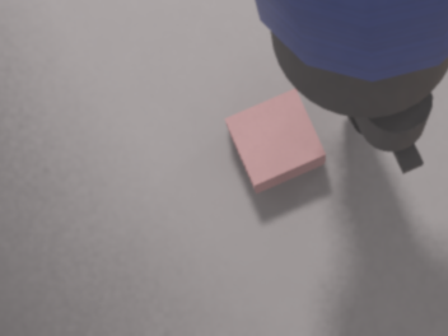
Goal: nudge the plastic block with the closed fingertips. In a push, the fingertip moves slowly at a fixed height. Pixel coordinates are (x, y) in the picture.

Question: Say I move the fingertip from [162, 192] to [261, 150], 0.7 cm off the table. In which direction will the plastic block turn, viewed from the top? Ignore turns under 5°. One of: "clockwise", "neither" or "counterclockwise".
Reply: neither
